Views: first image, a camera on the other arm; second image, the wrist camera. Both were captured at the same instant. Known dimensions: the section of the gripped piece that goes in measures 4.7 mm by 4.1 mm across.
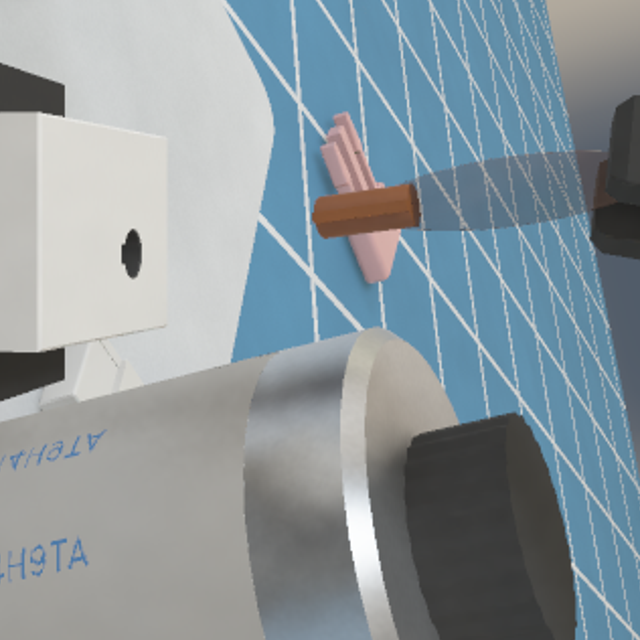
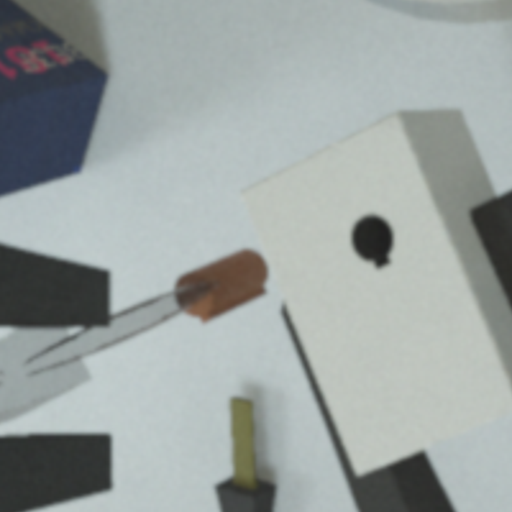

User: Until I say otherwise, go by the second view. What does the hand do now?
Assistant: Swing the gripped piece's back end 8° toward the top of the picture and 6° toward the viewer, pivoting on its leading end. Move the gripped piece 1 mm toward the top of the picture and 3 mm toward the viewer. Then slide it straight in.
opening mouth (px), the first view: (133, 253)
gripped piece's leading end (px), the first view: (321, 217)
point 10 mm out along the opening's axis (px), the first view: (230, 254)
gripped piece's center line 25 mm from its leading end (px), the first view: (582, 181)
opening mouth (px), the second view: (372, 238)
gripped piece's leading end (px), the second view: (251, 269)
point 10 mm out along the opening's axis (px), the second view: (326, 246)
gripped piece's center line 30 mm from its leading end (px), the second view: (39, 363)
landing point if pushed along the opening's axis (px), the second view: (344, 251)
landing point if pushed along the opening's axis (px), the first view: (133, 218)

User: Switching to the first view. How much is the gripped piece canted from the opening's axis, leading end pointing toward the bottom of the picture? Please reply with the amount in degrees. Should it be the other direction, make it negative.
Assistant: 7

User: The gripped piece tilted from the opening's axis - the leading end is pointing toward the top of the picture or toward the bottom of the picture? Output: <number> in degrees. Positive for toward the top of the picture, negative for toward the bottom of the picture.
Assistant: -7

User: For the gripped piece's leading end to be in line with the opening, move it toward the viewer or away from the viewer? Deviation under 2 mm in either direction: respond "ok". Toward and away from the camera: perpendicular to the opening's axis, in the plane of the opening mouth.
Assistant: ok
